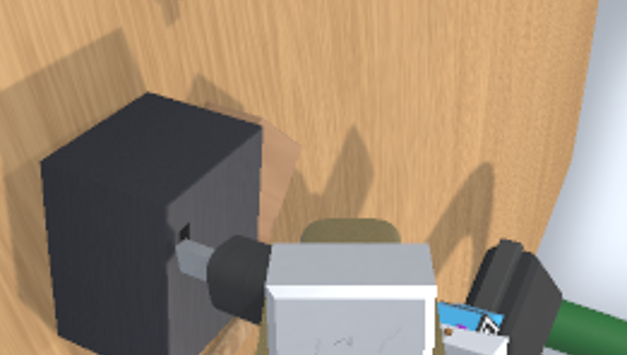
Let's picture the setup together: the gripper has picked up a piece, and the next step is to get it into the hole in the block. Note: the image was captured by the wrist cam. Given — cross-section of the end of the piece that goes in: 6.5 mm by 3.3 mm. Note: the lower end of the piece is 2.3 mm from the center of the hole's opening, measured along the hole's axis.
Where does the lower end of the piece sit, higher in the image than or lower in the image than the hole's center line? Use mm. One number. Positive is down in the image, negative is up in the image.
+3.1

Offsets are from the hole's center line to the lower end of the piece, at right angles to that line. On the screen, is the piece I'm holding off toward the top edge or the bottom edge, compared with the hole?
bottom

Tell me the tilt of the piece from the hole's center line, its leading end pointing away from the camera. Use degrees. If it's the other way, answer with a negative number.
+14

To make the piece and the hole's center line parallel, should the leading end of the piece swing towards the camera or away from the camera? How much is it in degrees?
Towards, 14°

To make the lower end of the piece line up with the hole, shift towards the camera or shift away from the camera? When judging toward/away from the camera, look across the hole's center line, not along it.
Away

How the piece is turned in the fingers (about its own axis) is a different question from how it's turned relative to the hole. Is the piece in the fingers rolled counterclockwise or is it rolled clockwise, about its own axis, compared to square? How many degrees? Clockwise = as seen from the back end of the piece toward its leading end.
Hard to tell from this view: probably between 0° and 37° counterclockwise. I'd look again from closer, or from another side.

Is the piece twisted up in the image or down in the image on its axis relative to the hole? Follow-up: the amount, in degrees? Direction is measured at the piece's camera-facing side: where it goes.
Hard to tell from this view: somewhere between 11° up and 26° down. A closer look or another angle would help.
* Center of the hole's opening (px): (184, 240)
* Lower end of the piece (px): (182, 254)
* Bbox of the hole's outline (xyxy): [179, 223, 188, 257]
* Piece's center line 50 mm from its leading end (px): (380, 326)
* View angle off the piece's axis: 50°
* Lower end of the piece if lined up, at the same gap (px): (193, 243)
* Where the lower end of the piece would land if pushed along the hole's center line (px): (173, 251)
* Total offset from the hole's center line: 4.4 mm
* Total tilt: 14°
